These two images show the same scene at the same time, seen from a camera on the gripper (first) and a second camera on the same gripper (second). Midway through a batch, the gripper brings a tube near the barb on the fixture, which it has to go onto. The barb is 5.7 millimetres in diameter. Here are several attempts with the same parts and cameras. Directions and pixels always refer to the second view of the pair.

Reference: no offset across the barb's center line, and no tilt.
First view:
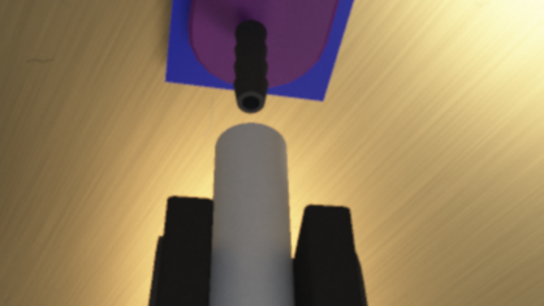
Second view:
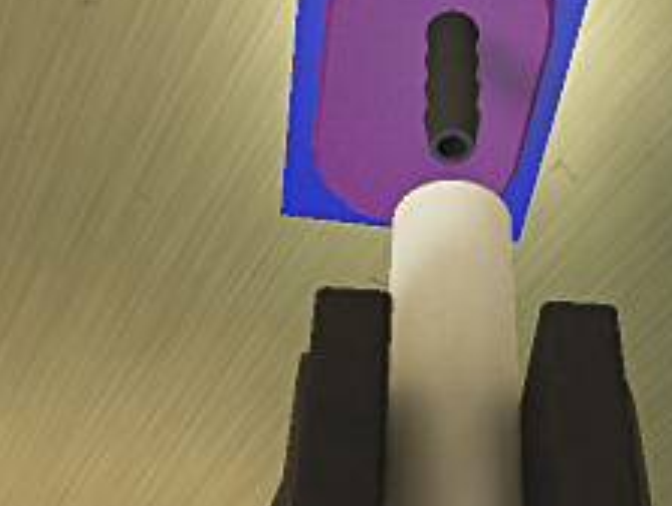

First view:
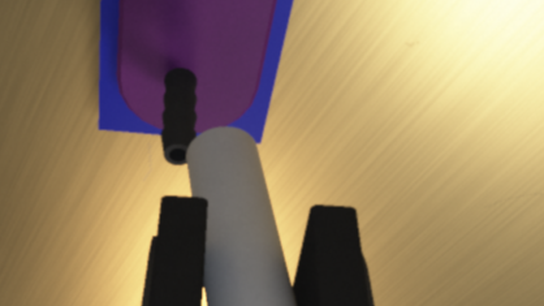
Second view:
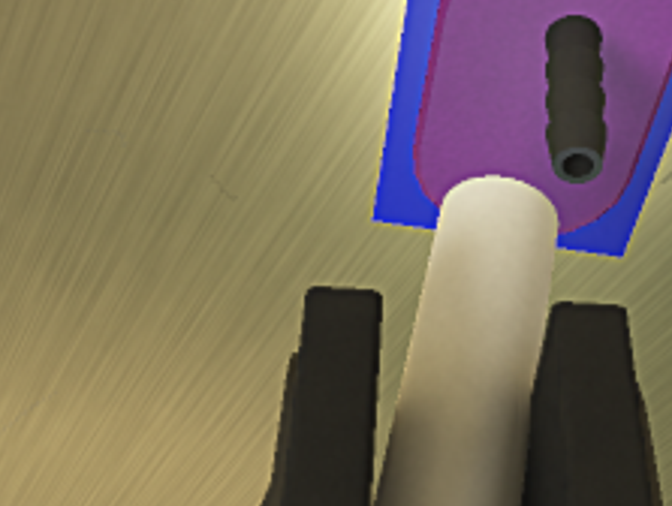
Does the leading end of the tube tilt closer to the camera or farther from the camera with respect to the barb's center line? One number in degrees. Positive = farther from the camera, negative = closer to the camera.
-1

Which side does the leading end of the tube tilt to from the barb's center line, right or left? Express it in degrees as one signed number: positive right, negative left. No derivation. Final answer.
6
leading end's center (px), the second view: (499, 216)

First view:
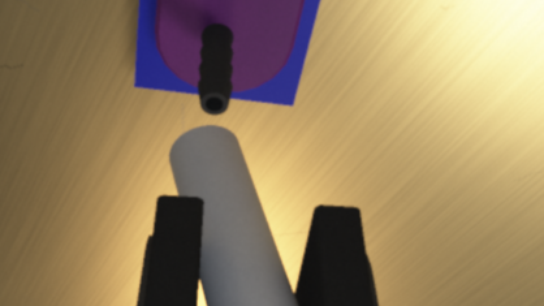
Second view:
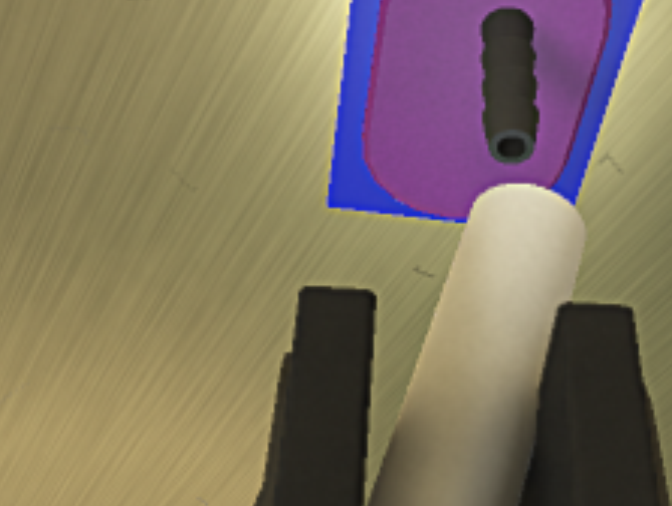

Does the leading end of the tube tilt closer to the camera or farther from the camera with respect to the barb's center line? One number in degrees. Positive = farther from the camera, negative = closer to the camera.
2

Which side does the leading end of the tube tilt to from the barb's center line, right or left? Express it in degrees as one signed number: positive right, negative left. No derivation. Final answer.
14
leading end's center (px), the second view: (528, 225)
